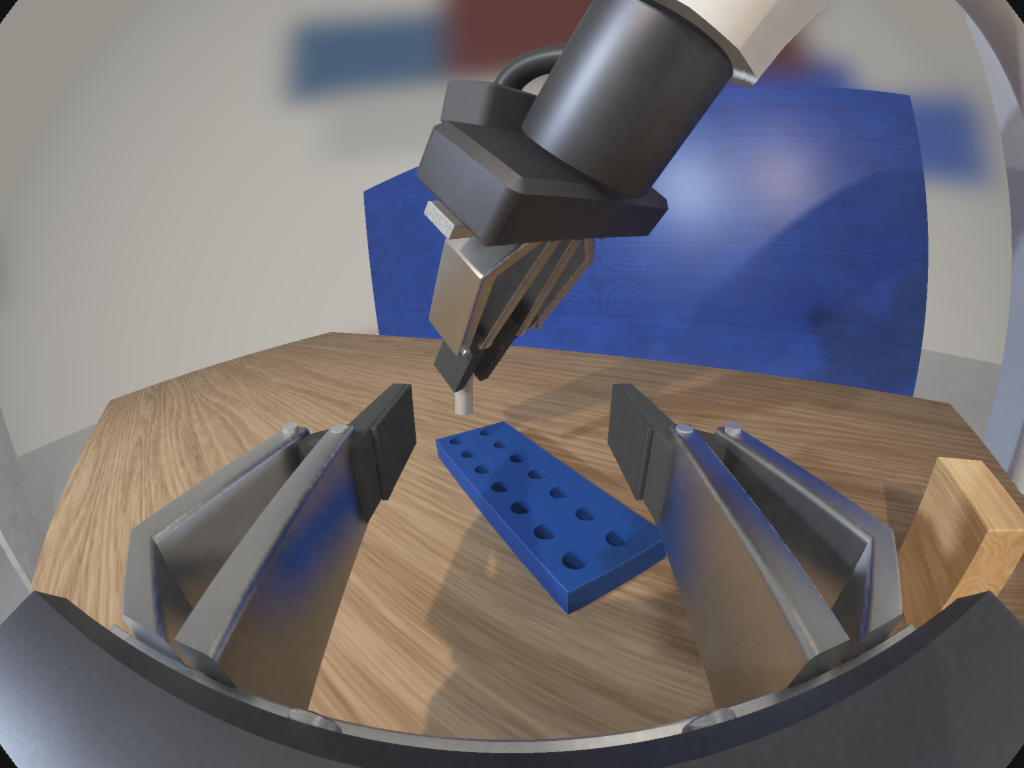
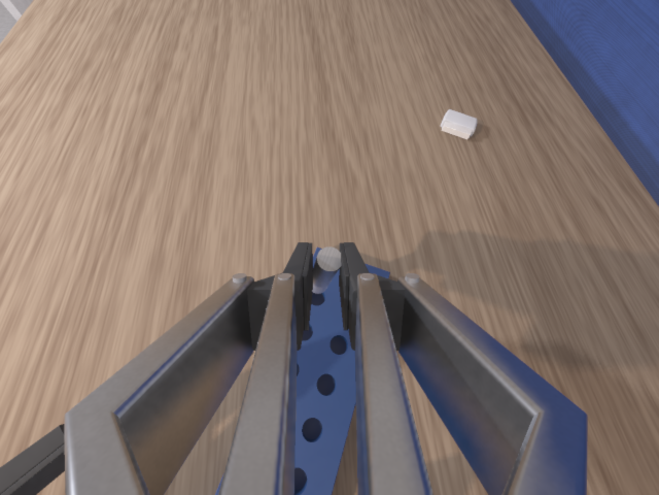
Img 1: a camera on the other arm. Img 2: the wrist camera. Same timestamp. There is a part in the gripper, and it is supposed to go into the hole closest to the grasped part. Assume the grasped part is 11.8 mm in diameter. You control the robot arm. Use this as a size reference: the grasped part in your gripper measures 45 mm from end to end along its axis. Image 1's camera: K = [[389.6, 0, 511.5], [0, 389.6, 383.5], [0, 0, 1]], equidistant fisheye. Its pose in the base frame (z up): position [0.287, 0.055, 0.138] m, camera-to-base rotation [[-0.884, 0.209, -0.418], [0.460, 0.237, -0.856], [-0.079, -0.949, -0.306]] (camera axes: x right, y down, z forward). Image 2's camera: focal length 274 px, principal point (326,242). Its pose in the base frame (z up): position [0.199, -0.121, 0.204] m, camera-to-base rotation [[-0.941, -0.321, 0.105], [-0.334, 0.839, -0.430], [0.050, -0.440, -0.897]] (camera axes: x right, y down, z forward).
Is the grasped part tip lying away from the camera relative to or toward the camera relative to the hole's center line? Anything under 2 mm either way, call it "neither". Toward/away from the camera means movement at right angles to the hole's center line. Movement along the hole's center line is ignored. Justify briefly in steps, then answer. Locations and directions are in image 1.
Image 1: bottom at (464,412), hole at (469,453)
Image 2: bottom at (317,283), hole at (316,297)
Let g be the gap along the axis, d the offset away from image 1's camera, and s the offset to the right in image 1
s ≈ 0.1 mm
In image 1 it looks 27.3 mm out along the axis: 0.89 g + 0.46 d = 27.3
In image 2 it looks 7.8 mm out along the axis: 0.26 g + 0.8 d - 0.54 s = 7.8
Solving: g = 30.8 mm, d = -0.2 mm
Answer: neither

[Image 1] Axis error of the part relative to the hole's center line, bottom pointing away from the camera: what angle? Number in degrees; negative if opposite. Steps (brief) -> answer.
If it were straight, the part would be seen about 69° from end-on
It's seen about 70° from end-on
Its top leans 70 - 69 = 1° away from the camera, so its bottom points toward the camera
Answer: -1

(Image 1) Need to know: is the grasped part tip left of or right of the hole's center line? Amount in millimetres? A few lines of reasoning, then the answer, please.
Bottom at (464,412), hole at (469,453)
Gap along the axis ≈ 30.8 mm
Pushed straight in, it lands at (469,453)
Its miss has a component of 0.1 px right
Scale that way ≈ 1.47 px/mm
Offset = 0.1 / 1.47 = 0.1 mm
Answer: Right, 0.1 mm

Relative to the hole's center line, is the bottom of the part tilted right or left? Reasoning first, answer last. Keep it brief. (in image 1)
Bottom at (464,412)
10 mm back along its center line: (463,397)
If it were straight, that would be at (462,397)
The difference has a component of 1.7 px right
At about 1.55 px/mm, that's 1.7 / 1.55 = 1.1 mm
Its top leans asin(1.1 / 10) = 6° that way, so its bottom points left
Answer: Left
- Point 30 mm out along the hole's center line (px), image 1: (464,413)
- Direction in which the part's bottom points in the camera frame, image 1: [-0.03, 0.96, 0.27]
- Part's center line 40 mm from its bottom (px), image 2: (328,262)
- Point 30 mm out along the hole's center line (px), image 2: (317,284)
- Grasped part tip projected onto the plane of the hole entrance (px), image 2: (316,297)

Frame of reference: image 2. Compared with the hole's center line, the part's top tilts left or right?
Right

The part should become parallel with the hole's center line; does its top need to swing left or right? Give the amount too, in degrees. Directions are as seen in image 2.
Left, 6 degrees
